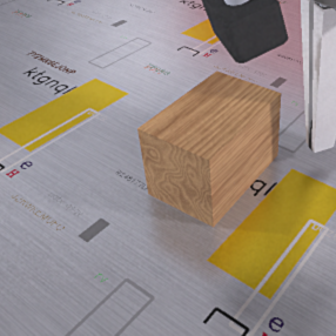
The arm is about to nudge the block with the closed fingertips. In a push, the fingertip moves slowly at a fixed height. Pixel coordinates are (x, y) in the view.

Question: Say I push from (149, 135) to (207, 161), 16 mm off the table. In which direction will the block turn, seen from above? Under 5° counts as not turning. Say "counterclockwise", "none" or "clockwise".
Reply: counterclockwise
